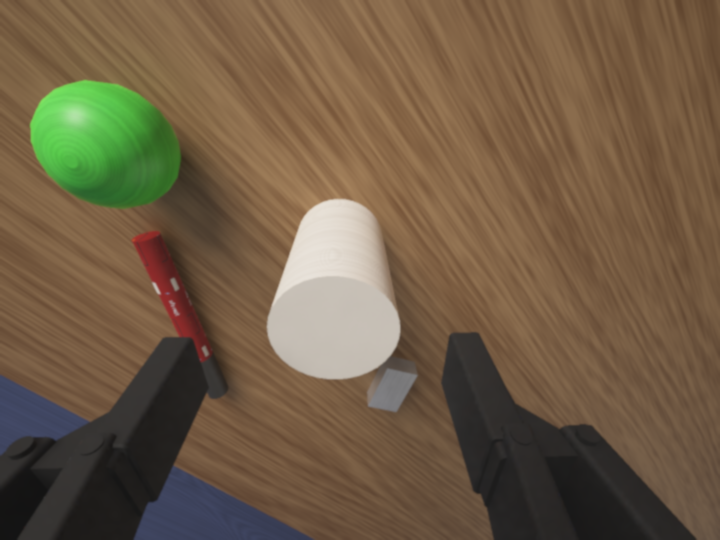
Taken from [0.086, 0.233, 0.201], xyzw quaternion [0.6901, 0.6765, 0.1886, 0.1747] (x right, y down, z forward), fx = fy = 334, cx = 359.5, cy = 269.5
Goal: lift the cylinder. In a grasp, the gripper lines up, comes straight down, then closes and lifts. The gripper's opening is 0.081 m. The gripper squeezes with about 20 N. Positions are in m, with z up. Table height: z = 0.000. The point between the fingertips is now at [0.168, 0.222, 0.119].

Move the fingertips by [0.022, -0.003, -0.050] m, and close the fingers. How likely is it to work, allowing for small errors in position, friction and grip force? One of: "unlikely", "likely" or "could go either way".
likely

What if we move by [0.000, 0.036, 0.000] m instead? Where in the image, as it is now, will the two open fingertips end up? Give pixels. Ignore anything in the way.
[309, 360] and [549, 356]

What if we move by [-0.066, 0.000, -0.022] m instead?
[175, 143] and [451, 142]
